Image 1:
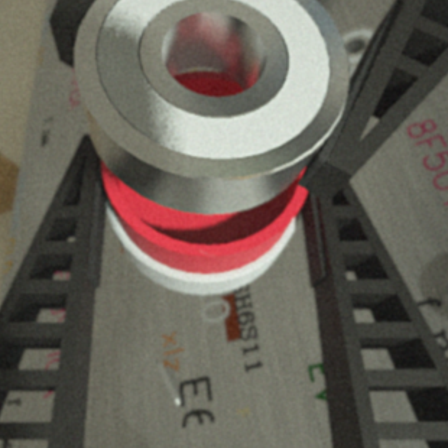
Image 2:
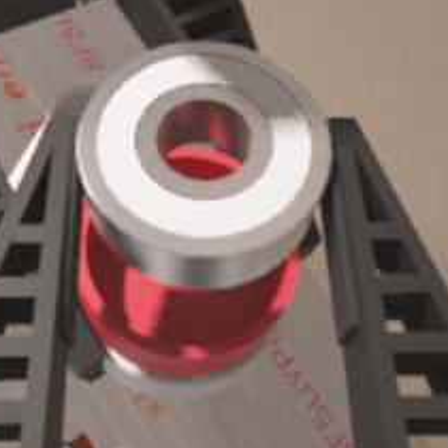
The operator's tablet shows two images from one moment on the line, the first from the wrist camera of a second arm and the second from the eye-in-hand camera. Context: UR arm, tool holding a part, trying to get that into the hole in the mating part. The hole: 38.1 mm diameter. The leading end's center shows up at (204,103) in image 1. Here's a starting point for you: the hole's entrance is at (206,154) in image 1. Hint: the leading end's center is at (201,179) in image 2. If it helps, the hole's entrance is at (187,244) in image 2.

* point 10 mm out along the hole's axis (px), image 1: (209,128)
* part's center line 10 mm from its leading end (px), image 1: (212,64)
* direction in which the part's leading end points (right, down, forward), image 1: [-0.07, 0.39, 0.92]
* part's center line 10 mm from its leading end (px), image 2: (203,147)
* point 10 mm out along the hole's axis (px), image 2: (193,221)
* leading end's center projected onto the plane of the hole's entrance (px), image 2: (188,231)
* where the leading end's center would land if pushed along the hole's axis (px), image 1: (199,163)

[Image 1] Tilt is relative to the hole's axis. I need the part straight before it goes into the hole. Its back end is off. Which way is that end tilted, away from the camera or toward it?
Toward the camera.

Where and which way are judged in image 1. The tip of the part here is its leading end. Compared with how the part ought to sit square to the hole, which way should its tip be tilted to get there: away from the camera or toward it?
Toward it

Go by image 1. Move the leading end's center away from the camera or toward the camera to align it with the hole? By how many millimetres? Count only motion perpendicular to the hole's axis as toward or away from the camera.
away, 2 mm

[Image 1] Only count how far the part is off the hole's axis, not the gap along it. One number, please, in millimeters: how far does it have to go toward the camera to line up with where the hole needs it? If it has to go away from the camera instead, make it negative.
-2 mm

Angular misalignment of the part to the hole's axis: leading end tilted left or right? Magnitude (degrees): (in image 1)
left, 3.9 degrees

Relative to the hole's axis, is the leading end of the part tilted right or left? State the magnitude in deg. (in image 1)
left, 3.9 degrees
